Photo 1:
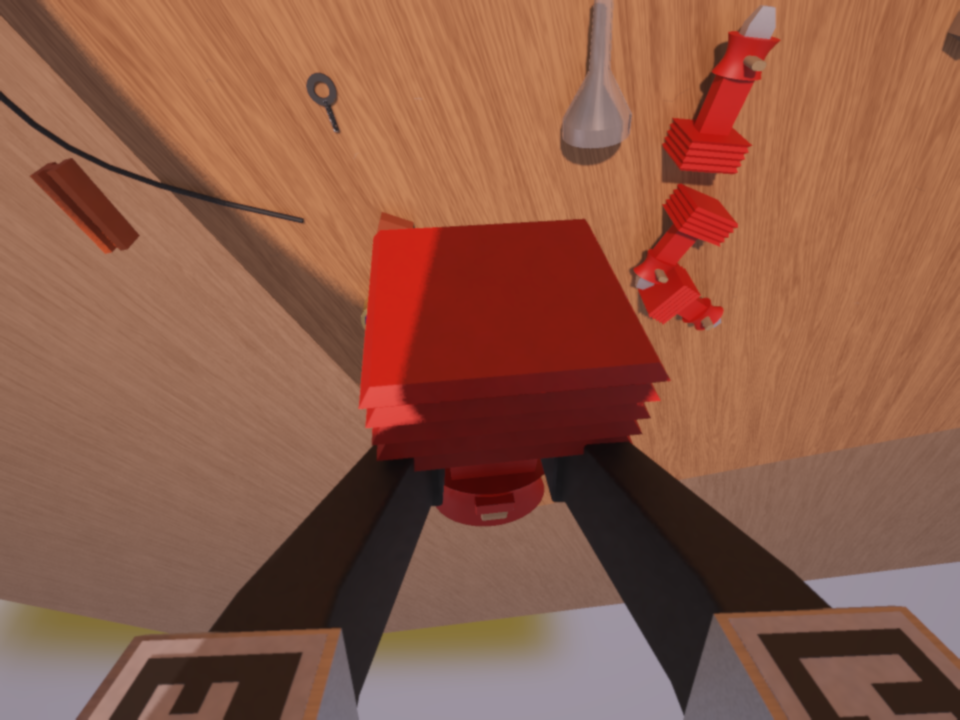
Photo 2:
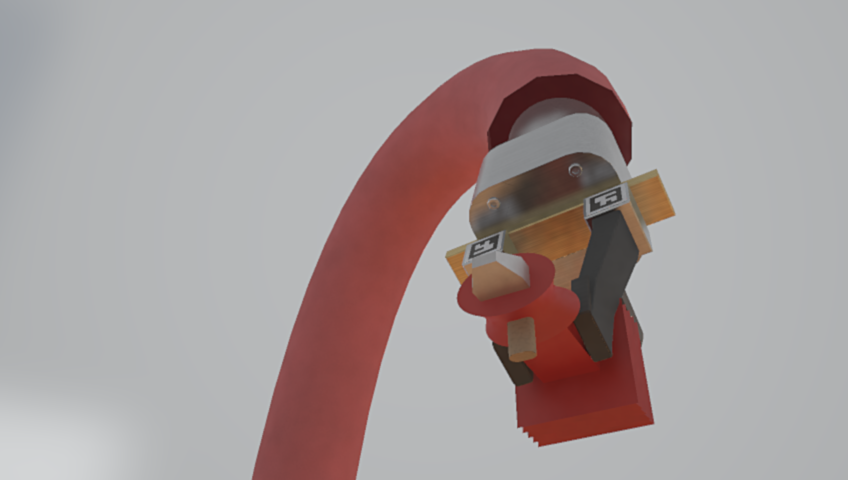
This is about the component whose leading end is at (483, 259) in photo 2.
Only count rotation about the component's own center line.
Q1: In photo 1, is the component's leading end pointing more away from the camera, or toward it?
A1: away
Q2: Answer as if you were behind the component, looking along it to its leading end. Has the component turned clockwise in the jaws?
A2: no
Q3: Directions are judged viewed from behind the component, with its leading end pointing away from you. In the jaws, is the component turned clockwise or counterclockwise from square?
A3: counterclockwise
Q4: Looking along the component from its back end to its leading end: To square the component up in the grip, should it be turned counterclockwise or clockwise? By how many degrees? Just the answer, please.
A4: clockwise, 5°
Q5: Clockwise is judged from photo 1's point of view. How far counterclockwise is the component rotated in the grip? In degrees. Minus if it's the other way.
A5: 5
